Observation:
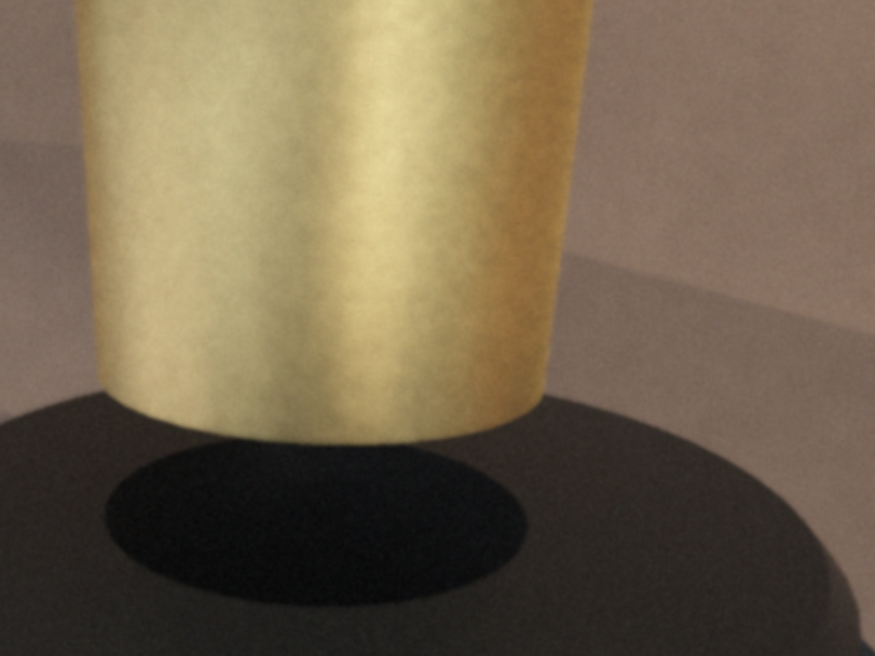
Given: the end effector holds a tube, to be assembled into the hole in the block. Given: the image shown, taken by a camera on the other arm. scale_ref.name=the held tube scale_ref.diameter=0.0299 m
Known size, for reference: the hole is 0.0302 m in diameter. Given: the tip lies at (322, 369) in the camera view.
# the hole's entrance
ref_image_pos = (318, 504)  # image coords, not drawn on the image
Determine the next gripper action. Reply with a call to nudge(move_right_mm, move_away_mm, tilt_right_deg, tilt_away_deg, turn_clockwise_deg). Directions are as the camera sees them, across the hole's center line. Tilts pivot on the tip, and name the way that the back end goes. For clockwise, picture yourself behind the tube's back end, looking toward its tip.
nudge(0.0, 0.0, 0, 0, 0)
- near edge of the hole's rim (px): (314, 607)
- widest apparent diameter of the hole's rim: 423 px
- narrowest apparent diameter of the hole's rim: 172 px
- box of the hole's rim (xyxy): [104, 435, 527, 607]
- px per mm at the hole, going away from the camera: 5.5
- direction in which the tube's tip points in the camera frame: [-0.05, 0.92, 0.40]
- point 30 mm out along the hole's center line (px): (333, 46)
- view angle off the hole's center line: 66.6°
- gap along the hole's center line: 1.0 cm
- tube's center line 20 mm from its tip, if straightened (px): (333, 45)
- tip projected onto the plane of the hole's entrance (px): (318, 504)
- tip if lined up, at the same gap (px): (322, 369)
